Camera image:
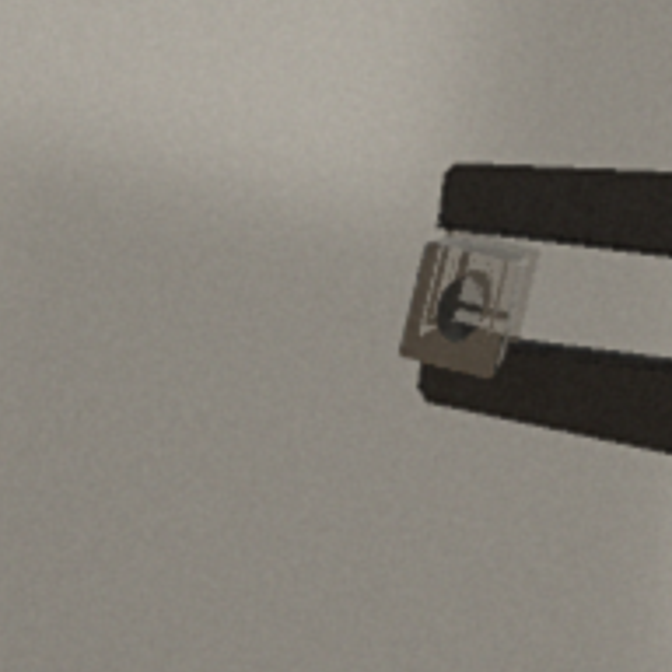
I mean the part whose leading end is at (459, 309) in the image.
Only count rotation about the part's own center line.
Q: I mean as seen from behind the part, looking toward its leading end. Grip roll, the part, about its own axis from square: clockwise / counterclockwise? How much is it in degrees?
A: counterclockwise, 7°
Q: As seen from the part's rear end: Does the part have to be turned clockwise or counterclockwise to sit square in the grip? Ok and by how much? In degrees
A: clockwise, 7°
